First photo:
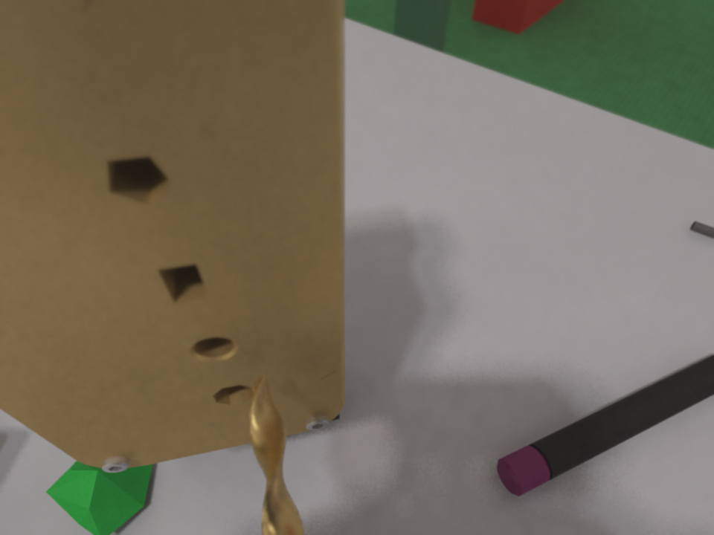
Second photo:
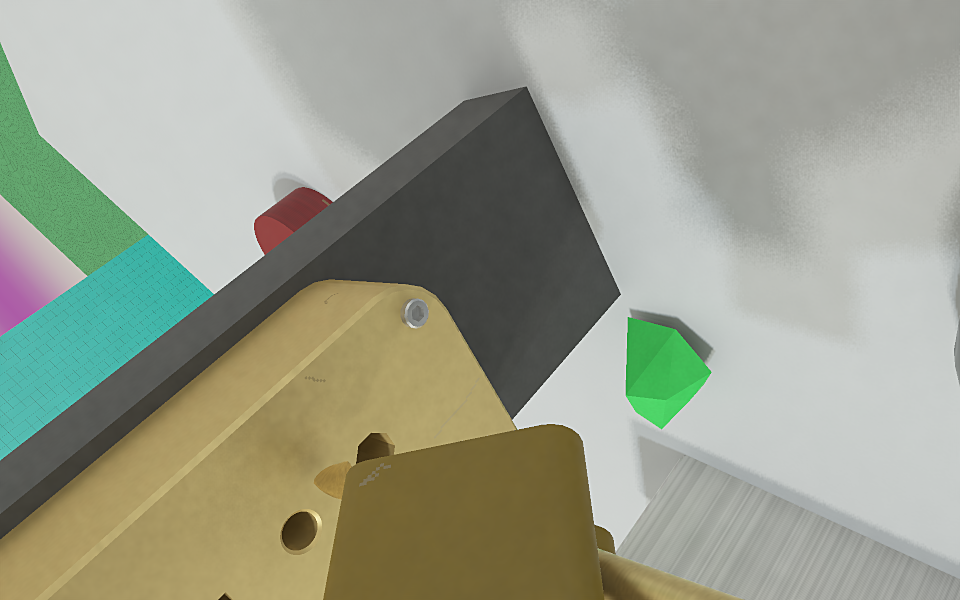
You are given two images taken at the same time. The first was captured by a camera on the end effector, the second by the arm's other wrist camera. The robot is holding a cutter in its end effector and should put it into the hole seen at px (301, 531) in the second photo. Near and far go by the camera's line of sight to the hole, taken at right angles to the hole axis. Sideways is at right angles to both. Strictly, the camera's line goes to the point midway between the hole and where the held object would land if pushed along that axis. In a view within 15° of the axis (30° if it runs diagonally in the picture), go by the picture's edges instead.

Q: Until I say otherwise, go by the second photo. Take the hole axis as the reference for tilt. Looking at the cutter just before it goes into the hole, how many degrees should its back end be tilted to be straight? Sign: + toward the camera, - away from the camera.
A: -2.8°

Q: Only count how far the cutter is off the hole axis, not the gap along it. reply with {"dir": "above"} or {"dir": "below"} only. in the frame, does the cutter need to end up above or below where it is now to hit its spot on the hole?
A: {"dir": "below"}

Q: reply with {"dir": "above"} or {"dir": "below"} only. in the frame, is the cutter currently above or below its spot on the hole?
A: {"dir": "above"}
